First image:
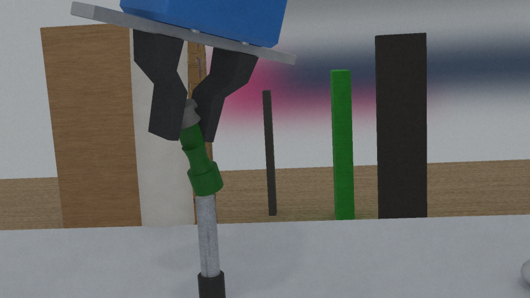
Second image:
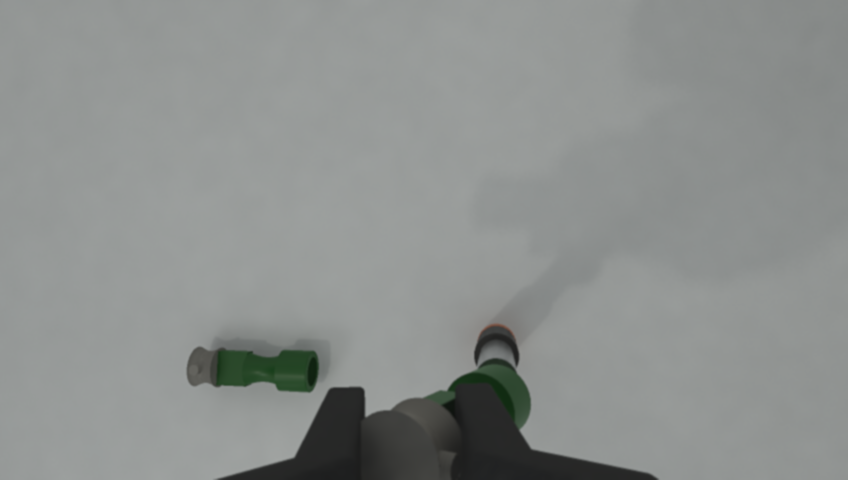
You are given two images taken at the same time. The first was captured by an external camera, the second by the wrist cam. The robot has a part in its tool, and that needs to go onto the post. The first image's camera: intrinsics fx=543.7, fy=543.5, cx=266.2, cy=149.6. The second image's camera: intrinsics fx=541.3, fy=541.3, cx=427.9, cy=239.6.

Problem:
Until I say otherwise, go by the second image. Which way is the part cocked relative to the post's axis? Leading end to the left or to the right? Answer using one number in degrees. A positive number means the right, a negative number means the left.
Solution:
19
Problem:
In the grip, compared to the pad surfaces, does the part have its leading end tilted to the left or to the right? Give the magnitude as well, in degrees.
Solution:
30° right
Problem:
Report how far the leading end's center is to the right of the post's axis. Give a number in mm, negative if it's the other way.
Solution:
0.2
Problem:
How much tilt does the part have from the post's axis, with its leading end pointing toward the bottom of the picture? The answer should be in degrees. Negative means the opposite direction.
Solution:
0
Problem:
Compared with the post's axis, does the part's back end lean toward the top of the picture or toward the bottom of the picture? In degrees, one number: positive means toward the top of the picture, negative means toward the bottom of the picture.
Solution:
0
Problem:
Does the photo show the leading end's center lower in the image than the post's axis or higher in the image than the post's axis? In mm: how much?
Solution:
3.8 mm lower
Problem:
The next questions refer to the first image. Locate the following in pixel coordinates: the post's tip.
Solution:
(205, 196)
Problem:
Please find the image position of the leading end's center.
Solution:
(209, 188)
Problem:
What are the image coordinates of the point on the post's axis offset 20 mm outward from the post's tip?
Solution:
(202, 162)
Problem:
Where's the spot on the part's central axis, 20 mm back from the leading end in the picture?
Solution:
(197, 157)
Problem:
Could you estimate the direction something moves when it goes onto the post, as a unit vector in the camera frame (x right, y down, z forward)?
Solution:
[0.05, 0.98, 0.17]
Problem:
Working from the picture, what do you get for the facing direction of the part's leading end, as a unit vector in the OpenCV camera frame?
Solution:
[0.26, 0.88, 0.40]
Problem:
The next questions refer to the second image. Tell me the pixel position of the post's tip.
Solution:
(496, 380)
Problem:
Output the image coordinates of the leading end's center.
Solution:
(497, 399)
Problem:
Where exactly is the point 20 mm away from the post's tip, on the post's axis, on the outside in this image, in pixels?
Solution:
(496, 396)
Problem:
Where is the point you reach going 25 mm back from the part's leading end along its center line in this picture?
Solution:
(456, 424)
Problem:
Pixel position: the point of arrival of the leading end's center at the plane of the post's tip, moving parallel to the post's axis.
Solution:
(497, 395)
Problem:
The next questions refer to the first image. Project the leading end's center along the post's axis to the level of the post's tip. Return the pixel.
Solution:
(209, 197)
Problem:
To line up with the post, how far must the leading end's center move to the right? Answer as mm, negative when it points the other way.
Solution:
-2.6
